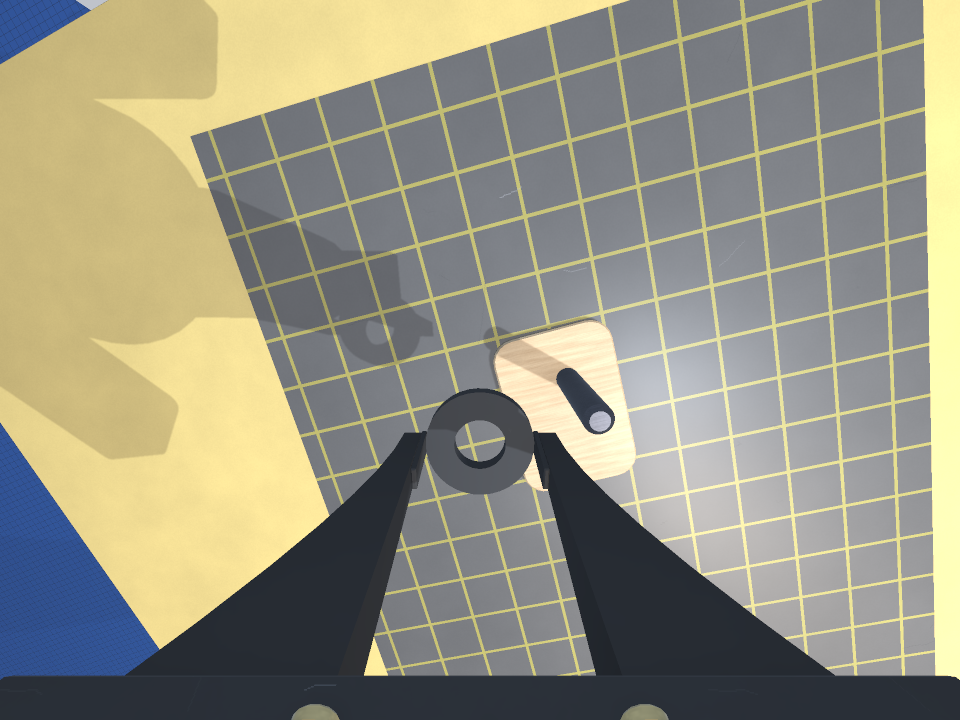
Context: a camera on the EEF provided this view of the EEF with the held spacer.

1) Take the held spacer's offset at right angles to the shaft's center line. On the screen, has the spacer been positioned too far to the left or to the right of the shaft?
It has been positioned too far to the left.

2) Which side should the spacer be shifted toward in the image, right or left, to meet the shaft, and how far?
Right, 40 mm
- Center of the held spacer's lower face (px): (480, 438)
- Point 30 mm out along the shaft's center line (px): (630, 461)
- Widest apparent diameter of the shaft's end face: 22 px
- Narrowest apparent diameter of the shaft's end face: 20 px
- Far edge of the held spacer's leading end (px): (496, 483)
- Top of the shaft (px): (600, 421)
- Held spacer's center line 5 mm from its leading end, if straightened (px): (479, 444)
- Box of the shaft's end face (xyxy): [589, 411, 610, 431]

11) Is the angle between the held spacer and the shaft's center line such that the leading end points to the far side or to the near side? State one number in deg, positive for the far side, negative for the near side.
+1
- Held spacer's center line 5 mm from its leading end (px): (479, 444)
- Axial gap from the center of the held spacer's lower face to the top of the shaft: 13 mm
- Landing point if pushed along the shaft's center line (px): (481, 422)
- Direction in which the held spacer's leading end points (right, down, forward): [0.01, -0.18, 0.98]
